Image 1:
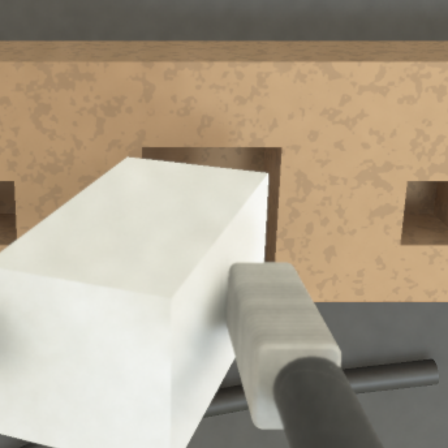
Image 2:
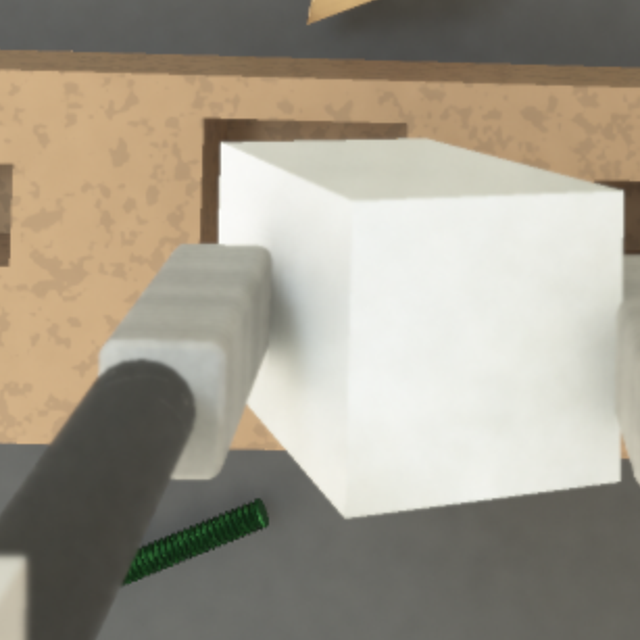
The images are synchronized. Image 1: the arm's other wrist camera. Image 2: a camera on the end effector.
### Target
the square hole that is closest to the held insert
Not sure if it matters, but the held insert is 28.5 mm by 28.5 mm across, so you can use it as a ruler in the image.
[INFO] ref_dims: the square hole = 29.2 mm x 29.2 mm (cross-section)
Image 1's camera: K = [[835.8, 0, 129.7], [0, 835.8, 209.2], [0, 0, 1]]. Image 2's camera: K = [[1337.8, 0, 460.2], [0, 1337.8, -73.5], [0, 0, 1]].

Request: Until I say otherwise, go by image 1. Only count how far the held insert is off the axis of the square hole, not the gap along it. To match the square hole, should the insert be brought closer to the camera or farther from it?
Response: Farther
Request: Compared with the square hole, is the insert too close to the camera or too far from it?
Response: Too close
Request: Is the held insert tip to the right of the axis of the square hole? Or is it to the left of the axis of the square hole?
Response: Left
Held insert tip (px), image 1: (194, 233)
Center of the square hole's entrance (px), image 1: (209, 213)
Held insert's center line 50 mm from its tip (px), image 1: (89, 356)
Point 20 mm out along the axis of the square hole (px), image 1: (219, 247)
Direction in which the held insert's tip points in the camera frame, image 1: [0.38, -0.34, 0.86]
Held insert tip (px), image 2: (324, 248)
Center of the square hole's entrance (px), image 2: (302, 223)
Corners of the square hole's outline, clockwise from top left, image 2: (203, 117), (408, 123), (401, 328), (196, 323)
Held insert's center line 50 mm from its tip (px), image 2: (472, 335)
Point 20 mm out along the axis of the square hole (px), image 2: (286, 255)
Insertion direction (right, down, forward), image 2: [-0.01, 0.02, 1.00]
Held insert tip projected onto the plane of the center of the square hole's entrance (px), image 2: (332, 227)
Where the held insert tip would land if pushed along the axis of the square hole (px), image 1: (189, 211)
